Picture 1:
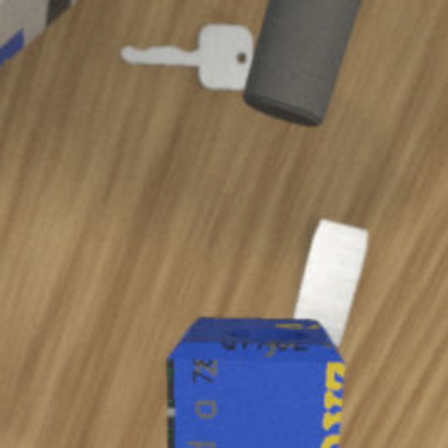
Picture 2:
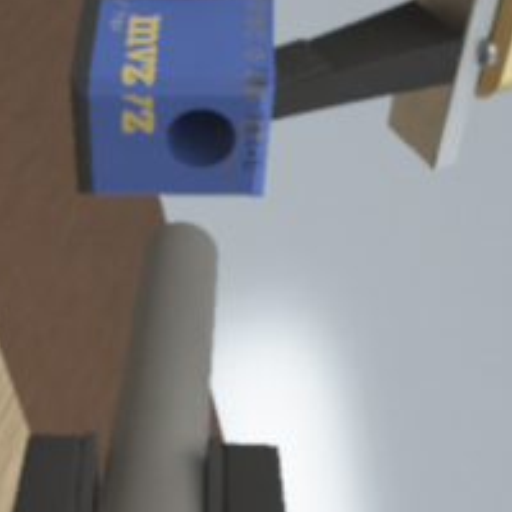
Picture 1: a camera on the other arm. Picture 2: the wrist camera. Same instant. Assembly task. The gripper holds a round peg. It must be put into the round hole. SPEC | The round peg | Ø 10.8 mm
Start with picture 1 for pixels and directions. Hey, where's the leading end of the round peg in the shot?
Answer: (281, 114)
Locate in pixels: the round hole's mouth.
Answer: (267, 334)
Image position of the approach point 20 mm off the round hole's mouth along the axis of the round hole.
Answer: (274, 174)
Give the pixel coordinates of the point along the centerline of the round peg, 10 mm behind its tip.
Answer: (307, 25)
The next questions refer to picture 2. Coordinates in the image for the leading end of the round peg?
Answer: (180, 254)
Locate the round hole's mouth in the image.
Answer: (200, 138)
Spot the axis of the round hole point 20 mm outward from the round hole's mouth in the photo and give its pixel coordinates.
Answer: (195, 225)
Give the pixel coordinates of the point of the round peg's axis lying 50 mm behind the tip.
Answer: (155, 470)
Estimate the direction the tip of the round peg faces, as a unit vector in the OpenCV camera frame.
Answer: [0.14, -0.60, 0.78]
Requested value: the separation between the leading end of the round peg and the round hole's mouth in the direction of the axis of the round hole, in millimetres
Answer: 27.1 mm
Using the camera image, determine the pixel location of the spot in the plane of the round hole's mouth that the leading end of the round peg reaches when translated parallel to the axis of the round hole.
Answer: (187, 135)
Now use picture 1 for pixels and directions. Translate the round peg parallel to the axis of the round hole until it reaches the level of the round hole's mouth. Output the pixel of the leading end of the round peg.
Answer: (272, 332)
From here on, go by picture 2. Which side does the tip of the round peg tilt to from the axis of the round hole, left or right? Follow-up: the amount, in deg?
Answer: Right, 1 deg
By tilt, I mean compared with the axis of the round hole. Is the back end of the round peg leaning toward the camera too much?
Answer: Yes
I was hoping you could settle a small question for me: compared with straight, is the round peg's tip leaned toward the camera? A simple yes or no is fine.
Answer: No
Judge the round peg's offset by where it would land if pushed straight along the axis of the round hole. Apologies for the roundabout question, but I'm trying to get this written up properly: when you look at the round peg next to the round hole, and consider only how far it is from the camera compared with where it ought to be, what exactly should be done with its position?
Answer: Move it farther from the camera
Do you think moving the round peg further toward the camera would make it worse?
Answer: Yes
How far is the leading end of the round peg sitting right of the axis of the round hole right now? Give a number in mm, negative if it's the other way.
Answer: -2.0
